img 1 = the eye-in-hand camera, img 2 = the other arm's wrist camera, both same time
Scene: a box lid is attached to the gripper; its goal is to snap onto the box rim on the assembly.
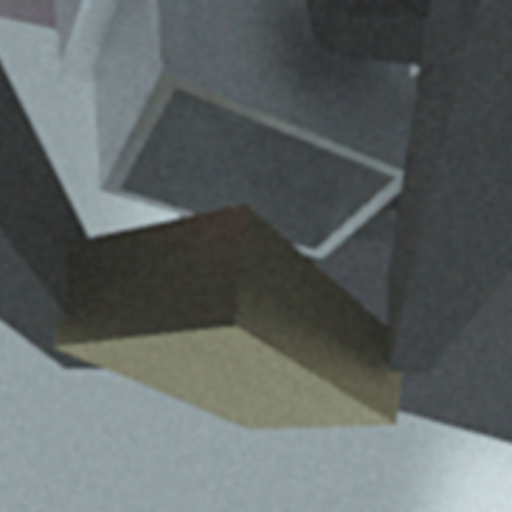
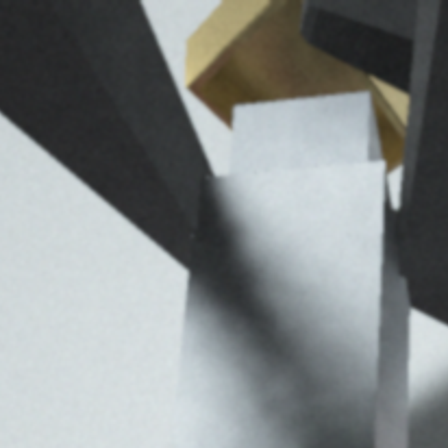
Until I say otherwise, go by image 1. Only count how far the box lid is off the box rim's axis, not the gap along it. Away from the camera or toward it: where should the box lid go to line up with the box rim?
Toward it
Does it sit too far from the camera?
Yes.
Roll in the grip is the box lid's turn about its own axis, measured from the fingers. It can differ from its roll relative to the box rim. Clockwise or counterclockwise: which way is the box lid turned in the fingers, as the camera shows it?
counterclockwise
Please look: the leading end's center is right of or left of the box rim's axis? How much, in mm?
left, 1.6 mm
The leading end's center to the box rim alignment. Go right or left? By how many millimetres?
right, 1.6 mm
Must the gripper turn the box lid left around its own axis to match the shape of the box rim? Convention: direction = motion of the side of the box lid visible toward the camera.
yes
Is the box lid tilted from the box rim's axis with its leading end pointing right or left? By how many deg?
right, 8°
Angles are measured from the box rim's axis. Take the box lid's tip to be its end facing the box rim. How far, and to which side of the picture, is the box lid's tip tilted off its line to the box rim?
8° to the right
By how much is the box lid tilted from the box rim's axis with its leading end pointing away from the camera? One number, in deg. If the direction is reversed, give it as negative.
-4
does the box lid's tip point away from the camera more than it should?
no
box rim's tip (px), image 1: (257, 183)
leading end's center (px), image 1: (251, 296)
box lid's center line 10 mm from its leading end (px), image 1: (245, 371)
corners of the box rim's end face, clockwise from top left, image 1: (161, 70), (415, 176), (321, 258), (99, 190)
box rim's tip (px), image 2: (326, 179)
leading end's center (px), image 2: (312, 122)
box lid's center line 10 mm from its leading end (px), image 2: (310, 86)
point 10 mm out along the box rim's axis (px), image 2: (328, 135)
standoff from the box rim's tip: 13.2 mm
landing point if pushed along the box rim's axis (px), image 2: (309, 180)
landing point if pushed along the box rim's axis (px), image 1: (246, 197)
